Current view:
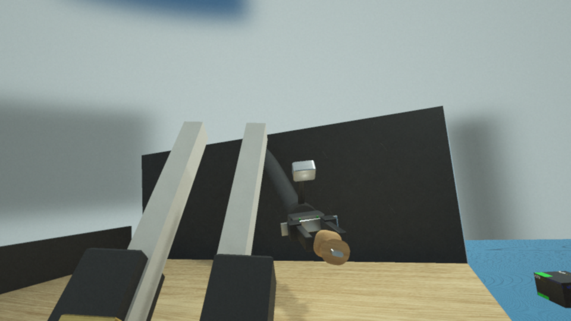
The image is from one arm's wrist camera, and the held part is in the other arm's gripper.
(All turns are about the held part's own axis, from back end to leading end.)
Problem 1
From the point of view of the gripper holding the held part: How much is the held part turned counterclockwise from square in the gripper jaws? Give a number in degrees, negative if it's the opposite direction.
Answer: 20
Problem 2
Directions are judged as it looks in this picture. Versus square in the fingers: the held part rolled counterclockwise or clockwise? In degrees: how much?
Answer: 20° clockwise
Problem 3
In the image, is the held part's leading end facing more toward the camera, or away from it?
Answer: Toward
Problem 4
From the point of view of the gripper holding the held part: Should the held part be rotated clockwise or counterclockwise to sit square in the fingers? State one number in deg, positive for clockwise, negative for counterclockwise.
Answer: 20
